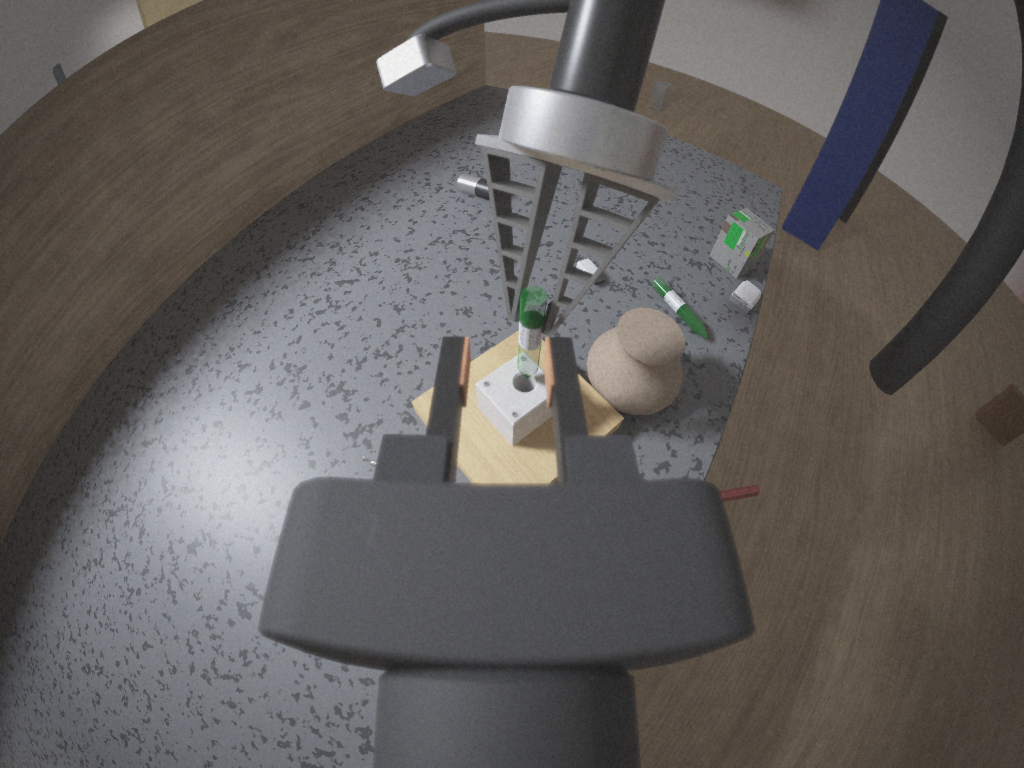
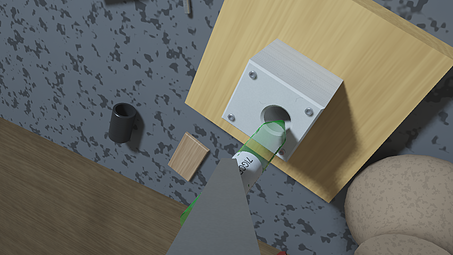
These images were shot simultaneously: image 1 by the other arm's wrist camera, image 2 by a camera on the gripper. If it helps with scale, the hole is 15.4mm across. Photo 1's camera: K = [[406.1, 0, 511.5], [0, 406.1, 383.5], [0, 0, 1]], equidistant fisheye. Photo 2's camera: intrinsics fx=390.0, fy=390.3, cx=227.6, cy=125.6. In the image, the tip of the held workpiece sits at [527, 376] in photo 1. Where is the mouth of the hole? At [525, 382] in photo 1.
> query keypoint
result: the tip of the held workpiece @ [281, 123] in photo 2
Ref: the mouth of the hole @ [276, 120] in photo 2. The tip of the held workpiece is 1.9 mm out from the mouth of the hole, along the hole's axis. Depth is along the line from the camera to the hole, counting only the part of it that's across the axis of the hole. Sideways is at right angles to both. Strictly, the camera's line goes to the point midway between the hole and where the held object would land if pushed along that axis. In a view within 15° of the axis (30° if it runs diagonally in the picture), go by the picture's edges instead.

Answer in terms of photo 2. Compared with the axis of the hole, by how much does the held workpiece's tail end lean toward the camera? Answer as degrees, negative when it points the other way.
0
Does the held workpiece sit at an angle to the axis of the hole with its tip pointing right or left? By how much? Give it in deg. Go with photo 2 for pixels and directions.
0°
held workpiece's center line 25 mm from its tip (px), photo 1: [528, 356]
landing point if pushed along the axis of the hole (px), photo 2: [283, 121]
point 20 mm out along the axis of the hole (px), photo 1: [526, 366]
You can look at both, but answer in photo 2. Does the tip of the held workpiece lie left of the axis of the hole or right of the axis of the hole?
right
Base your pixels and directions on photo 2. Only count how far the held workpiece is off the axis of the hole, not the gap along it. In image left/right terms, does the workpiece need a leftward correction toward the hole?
Yes
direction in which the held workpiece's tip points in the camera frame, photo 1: [-0.01, 0.50, 0.86]
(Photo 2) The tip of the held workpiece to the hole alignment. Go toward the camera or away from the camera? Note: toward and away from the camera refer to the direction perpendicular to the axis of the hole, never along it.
away
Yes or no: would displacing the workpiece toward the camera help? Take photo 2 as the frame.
No
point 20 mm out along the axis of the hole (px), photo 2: [261, 138]
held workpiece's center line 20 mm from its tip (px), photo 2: [266, 141]
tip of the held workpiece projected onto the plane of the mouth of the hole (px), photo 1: [527, 377]
